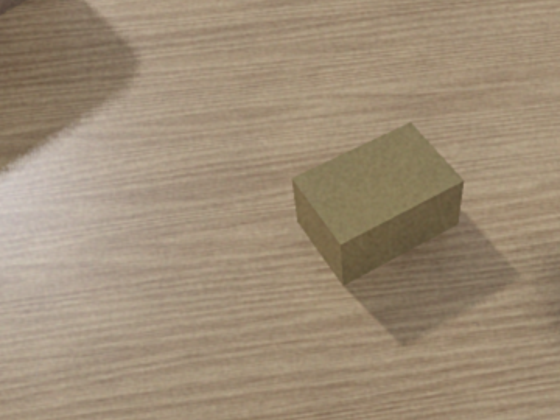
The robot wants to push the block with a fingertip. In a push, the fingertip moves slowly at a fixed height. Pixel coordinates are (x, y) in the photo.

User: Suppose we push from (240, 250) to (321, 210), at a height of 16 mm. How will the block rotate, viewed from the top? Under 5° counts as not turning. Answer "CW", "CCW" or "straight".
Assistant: straight
